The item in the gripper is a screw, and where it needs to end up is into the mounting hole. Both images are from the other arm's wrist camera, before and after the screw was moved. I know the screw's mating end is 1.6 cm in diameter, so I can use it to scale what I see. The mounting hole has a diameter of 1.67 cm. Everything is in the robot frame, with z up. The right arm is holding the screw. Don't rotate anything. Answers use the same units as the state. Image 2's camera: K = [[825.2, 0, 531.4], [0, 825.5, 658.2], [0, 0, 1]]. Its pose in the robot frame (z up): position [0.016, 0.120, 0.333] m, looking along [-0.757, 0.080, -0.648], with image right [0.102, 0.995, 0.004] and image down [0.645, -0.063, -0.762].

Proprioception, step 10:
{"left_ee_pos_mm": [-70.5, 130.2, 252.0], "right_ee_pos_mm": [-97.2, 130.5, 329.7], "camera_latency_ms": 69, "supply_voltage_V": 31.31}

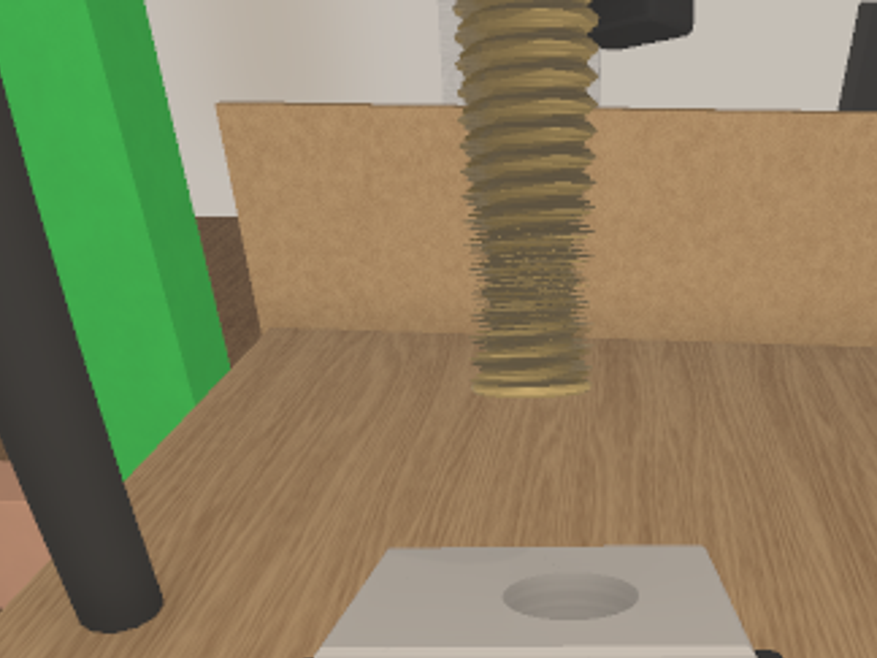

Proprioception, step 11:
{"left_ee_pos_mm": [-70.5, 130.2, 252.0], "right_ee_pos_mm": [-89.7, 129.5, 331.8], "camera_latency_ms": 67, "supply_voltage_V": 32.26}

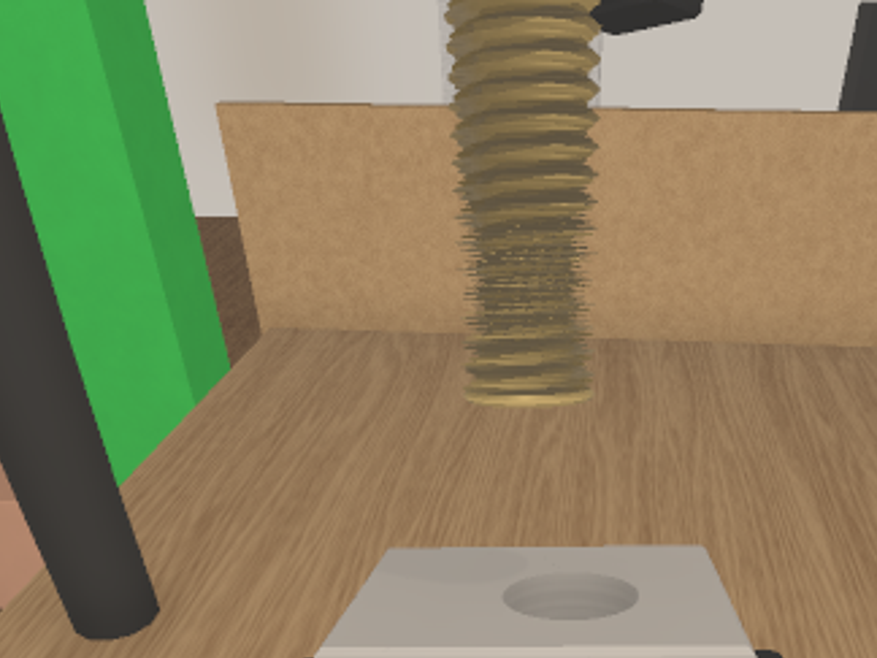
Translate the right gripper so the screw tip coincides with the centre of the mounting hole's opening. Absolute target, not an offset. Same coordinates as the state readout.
[-76.1, 133.2, 312.8]
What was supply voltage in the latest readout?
32.26 V
